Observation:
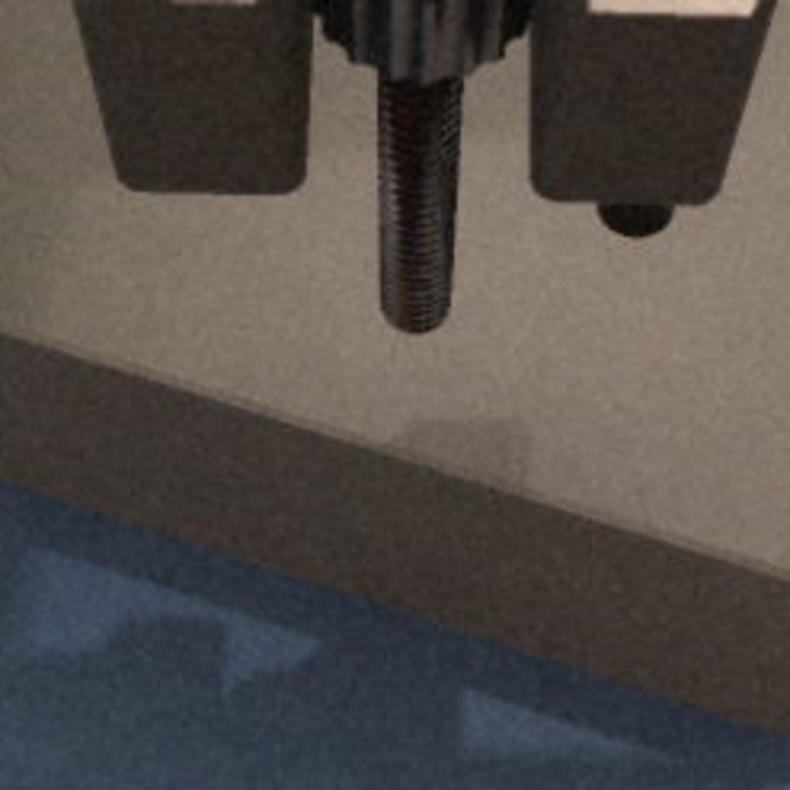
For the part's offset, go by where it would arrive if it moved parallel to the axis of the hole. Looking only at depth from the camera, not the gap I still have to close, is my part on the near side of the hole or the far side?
It's on the near side.
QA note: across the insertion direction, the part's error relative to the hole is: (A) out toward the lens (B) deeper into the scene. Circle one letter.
A
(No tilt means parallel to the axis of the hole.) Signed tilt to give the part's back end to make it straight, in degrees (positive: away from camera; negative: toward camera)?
+4°
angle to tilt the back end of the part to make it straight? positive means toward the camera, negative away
-4°
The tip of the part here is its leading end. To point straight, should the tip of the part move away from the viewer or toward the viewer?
toward
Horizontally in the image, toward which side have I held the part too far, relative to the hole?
The left.
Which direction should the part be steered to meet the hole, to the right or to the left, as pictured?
It should be steered to the right.
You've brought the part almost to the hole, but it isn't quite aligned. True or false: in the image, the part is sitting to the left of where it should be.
True
